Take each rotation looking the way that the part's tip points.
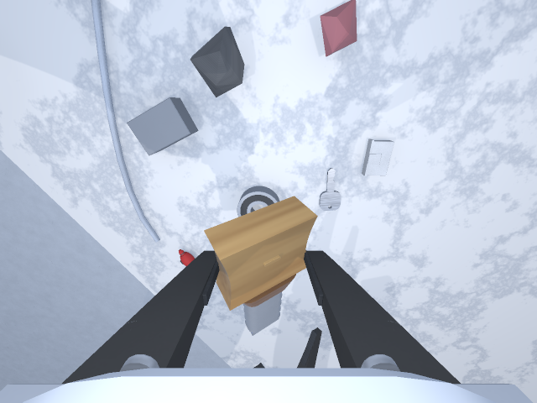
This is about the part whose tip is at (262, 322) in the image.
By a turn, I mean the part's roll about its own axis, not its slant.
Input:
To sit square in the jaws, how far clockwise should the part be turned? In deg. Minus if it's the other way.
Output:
31
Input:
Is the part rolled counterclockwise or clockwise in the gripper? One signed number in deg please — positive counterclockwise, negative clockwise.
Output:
31
